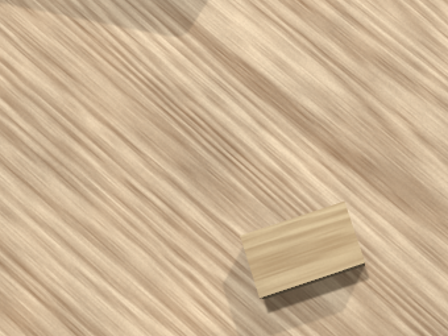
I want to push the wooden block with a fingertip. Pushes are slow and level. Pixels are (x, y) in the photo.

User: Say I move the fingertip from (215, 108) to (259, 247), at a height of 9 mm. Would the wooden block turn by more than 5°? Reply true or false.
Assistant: true
